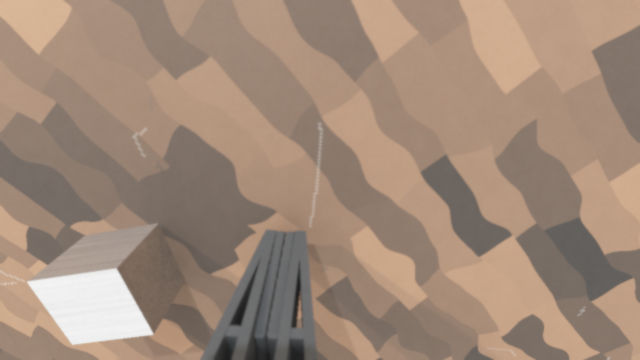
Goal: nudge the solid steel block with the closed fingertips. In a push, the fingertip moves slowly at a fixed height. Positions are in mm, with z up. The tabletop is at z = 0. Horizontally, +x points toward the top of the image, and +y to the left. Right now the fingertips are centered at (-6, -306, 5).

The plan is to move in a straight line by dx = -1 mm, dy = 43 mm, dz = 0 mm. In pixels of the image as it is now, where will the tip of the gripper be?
(132, 245)

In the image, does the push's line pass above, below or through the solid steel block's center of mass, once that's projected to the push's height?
Above it

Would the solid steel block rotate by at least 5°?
Yes

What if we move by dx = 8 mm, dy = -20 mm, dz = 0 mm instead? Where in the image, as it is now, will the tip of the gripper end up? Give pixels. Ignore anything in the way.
(363, 221)

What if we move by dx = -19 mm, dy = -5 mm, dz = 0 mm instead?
(306, 296)
